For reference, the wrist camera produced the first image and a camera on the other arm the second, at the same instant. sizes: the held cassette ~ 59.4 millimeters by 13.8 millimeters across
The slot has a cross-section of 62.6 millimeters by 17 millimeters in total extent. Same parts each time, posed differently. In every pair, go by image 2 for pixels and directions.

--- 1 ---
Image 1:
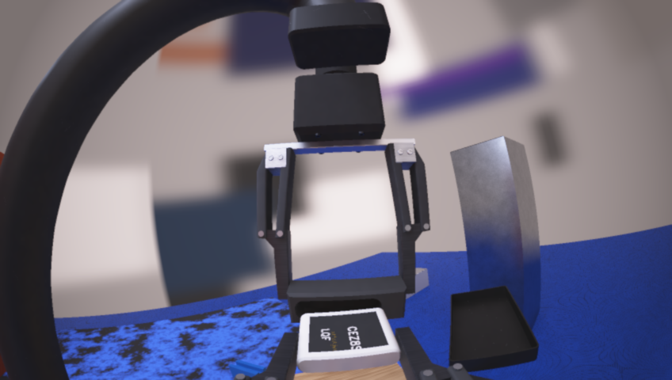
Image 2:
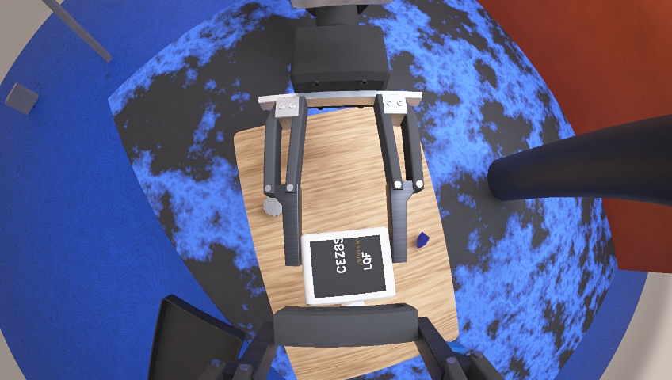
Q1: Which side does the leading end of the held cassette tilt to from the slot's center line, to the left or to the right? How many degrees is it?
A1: 4° right
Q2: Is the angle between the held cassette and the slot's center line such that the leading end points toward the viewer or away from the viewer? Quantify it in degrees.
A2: 1° away
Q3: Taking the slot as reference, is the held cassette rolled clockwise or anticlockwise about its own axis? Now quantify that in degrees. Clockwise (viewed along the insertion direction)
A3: 0°
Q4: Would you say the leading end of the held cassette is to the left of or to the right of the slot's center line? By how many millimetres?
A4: 3.2 mm left
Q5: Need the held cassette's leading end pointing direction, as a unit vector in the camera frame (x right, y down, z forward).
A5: [0.09, 0.94, -0.32]

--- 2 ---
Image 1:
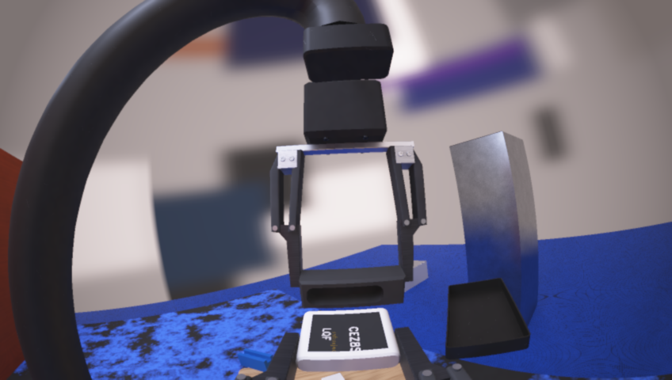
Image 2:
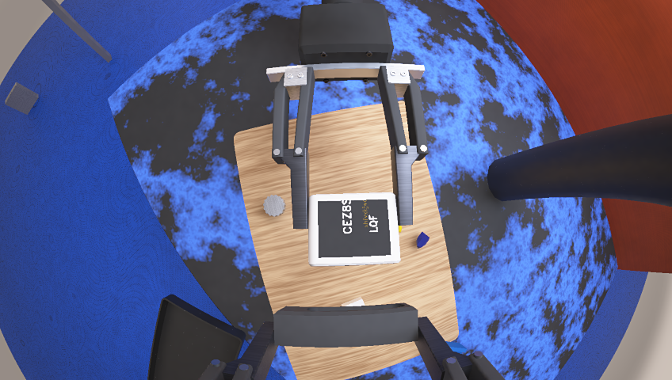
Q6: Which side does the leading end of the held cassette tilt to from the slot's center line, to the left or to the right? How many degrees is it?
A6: 0°
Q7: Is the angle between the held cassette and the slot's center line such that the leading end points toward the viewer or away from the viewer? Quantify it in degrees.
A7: 0°
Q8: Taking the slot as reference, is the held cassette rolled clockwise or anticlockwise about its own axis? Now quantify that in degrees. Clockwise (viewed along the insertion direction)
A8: 0°
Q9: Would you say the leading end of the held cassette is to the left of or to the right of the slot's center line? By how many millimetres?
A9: 0.0 mm
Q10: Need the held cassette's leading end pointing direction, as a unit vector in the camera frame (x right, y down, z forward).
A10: [0.02, 0.94, -0.33]

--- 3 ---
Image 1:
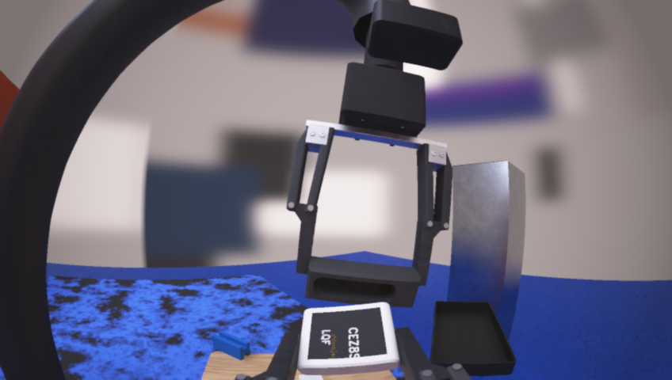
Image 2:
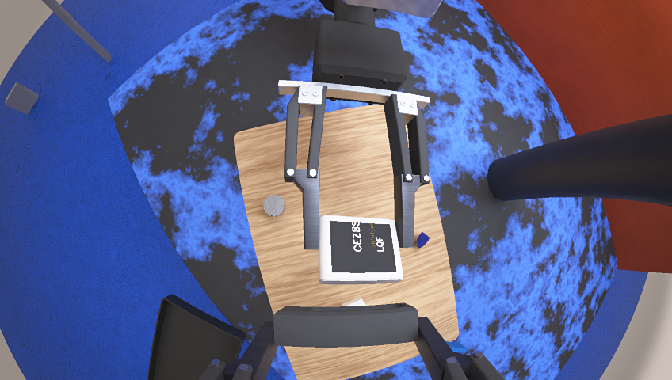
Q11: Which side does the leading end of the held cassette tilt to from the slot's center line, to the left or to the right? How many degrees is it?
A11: 3° right
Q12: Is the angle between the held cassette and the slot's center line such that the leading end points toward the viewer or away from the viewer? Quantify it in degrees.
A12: 14° toward
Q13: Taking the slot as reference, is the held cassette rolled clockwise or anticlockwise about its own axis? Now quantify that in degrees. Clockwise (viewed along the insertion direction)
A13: 16° anticlockwise
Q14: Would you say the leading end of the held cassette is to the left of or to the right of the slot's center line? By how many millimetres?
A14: 5.0 mm right
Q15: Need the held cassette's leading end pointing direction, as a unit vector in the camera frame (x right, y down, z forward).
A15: [0.04, 0.83, -0.55]

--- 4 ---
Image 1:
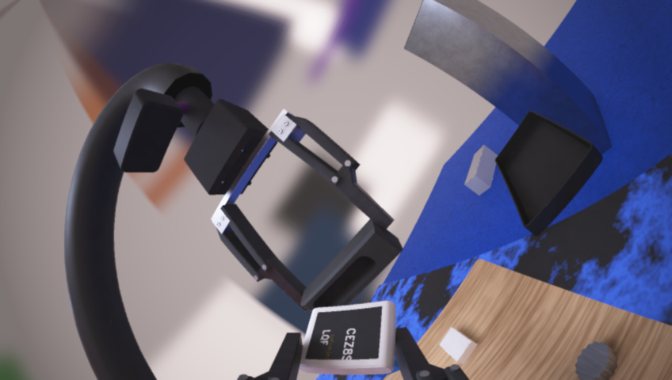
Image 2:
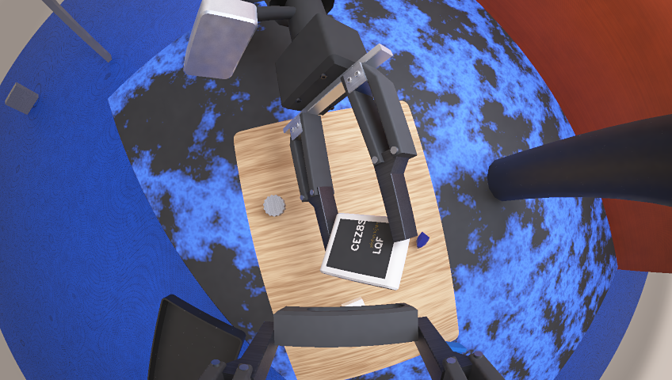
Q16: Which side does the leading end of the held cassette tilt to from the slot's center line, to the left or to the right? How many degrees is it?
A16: 17° left
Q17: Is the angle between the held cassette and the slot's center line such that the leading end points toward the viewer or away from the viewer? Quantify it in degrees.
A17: 5° toward
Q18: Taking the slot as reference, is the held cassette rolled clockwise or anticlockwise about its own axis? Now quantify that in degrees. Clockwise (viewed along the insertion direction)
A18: 31° clockwise
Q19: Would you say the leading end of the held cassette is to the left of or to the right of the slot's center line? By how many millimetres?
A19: 0.5 mm right
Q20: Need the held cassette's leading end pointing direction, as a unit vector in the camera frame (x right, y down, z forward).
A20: [-0.28, 0.89, -0.37]
